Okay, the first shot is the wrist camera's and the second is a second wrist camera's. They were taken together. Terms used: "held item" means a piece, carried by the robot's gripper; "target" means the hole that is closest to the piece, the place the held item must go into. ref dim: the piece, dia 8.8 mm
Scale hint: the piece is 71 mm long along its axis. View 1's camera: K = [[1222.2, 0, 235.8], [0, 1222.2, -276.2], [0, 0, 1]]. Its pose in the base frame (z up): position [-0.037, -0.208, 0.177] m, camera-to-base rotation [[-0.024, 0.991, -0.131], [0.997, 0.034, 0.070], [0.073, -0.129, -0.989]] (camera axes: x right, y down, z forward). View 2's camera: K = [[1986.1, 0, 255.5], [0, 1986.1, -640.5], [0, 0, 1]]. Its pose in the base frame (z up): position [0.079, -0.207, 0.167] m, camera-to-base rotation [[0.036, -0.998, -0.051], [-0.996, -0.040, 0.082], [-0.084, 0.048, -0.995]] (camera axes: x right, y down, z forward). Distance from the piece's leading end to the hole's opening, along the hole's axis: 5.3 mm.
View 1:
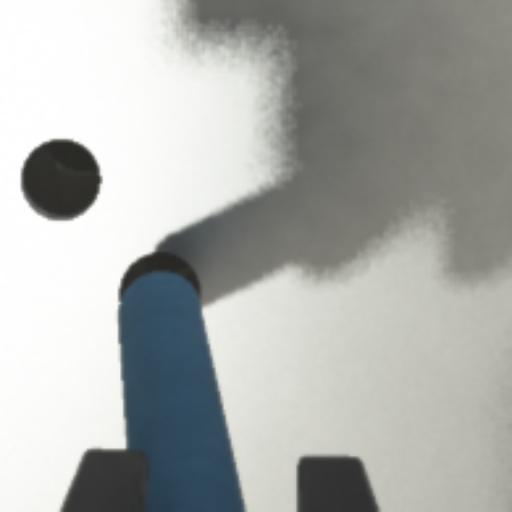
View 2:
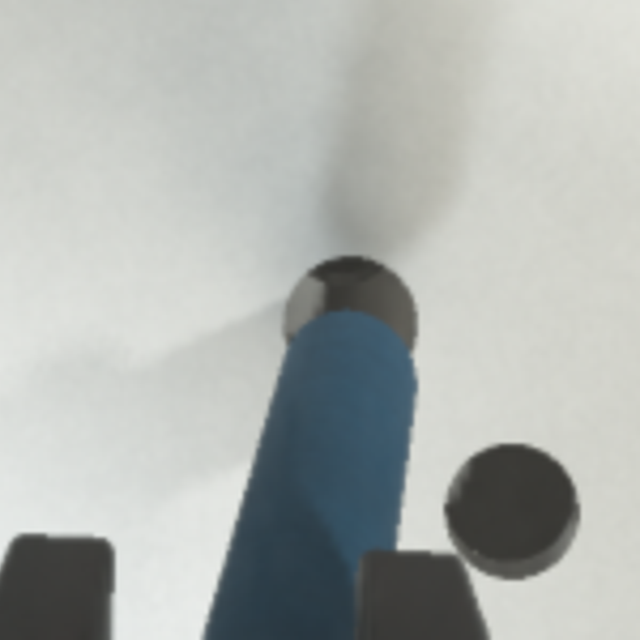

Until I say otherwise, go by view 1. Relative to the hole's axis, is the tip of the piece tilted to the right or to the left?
Left

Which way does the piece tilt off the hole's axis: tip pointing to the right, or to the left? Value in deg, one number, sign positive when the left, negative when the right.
8

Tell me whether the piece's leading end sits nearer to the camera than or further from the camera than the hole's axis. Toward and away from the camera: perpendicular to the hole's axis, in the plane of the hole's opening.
Nearer

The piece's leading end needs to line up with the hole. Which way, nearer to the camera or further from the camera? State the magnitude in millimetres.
0.7 mm further

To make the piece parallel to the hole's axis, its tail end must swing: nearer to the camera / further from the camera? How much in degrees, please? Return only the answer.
1° nearer
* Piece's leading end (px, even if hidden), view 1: (158, 308)
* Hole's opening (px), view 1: (159, 294)
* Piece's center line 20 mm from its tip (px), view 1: (173, 412)
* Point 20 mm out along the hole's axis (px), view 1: (145, 381)
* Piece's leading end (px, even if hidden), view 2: (350, 372)
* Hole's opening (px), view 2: (350, 324)
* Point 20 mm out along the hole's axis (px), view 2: (365, 487)
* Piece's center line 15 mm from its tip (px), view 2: (326, 487)
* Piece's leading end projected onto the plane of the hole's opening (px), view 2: (347, 334)
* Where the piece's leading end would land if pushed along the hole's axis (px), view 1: (161, 288)

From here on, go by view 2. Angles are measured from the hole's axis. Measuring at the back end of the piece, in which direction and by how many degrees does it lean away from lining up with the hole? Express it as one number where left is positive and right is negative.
+7°
